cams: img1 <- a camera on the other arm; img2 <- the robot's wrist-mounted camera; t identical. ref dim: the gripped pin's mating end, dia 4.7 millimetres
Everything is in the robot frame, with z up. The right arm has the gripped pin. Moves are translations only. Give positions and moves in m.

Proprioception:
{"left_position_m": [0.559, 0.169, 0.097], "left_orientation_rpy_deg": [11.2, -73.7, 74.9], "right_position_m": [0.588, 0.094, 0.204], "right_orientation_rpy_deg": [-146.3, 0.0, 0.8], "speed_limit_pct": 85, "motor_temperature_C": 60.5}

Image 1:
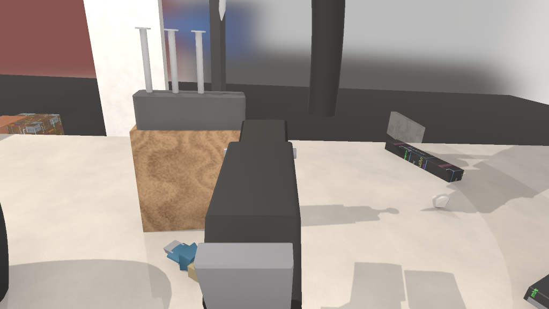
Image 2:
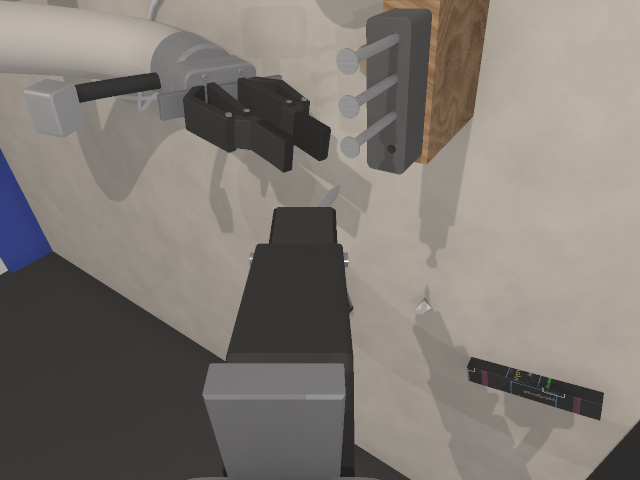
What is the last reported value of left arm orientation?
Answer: [11.2, -73.7, 74.9]

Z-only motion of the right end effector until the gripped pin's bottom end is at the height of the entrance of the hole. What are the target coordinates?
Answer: [0.588, 0.094, 0.151]
